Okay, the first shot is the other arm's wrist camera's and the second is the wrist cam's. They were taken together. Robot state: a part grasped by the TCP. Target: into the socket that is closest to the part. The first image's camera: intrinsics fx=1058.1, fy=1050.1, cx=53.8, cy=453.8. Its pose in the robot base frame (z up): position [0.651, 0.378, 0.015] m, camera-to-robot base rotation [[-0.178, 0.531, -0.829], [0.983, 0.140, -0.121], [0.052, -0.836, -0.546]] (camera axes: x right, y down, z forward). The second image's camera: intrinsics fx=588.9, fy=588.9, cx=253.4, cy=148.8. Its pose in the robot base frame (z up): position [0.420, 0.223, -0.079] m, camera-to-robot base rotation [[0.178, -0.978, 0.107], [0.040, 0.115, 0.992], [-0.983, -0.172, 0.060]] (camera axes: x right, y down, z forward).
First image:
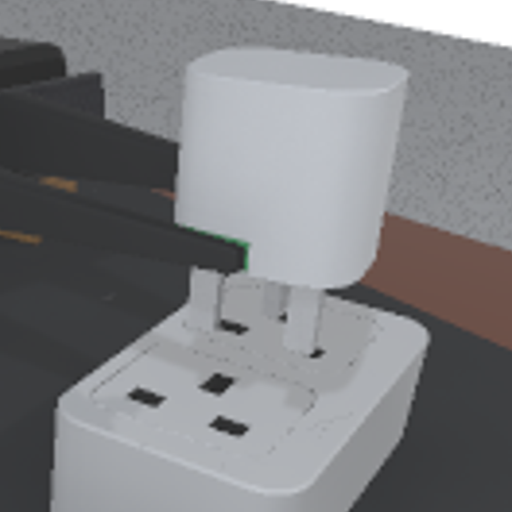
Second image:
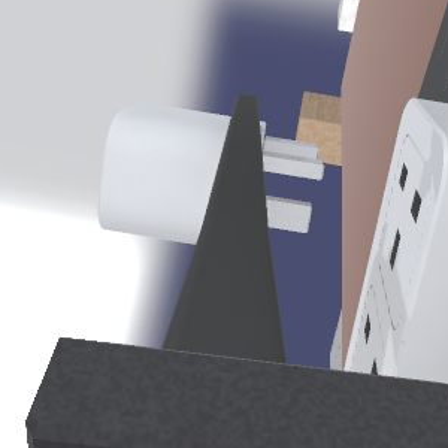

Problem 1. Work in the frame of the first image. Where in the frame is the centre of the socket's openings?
(204, 395)
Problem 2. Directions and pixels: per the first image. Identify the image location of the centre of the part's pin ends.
(264, 323)
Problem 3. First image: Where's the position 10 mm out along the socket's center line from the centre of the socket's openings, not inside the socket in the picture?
(210, 359)
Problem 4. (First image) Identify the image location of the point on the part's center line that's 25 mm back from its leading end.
(277, 216)
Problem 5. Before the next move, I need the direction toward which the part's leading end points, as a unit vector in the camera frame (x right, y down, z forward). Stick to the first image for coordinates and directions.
[-0.01, 0.85, 0.53]
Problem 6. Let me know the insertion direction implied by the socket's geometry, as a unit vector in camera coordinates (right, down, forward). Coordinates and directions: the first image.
[-0.05, 0.84, 0.55]
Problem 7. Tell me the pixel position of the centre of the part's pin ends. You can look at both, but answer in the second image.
(314, 193)
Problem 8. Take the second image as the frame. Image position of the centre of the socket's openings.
(401, 223)
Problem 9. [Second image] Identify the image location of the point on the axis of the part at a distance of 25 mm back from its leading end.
(227, 179)
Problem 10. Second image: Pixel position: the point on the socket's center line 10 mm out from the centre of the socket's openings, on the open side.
(363, 217)
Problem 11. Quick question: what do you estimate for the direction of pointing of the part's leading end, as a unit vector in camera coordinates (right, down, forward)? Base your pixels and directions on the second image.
[0.99, 0.16, -0.02]
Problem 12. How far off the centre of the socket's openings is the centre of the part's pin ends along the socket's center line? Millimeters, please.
23.1 mm
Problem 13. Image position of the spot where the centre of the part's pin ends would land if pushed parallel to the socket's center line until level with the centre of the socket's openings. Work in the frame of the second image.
(395, 207)
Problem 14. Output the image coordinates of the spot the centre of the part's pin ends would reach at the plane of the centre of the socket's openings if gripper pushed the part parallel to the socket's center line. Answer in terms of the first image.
(248, 410)
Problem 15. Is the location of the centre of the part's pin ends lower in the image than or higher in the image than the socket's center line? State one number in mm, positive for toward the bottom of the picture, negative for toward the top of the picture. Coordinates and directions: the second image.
-4.1
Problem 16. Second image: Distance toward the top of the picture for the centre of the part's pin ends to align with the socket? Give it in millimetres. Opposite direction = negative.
-4.1
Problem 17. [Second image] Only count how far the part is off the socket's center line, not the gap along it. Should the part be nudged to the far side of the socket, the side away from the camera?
No
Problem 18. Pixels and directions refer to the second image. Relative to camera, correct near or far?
Near
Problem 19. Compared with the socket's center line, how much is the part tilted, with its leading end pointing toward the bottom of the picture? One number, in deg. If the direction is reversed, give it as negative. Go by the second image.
-0.9
